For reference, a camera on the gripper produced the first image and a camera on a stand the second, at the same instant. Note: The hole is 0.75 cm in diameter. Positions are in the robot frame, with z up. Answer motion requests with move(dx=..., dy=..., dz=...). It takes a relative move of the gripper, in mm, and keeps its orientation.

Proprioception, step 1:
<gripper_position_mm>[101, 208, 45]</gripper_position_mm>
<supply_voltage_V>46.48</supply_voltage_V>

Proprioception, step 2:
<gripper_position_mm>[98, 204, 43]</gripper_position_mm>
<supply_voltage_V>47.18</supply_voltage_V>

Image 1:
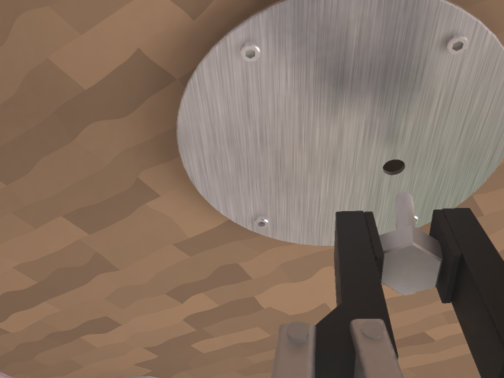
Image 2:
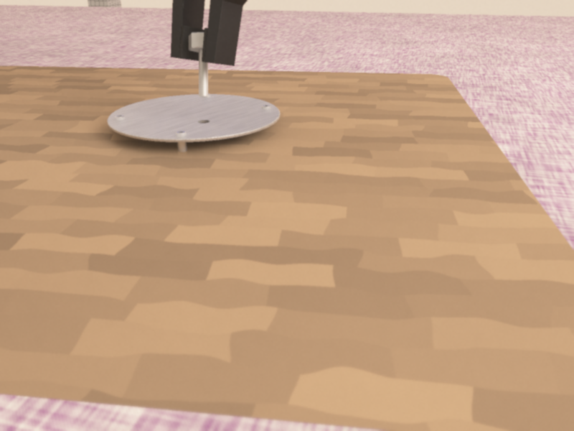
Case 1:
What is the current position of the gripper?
[98, 204, 43]
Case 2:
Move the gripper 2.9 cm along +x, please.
move(dx=29, dy=0, dz=0)
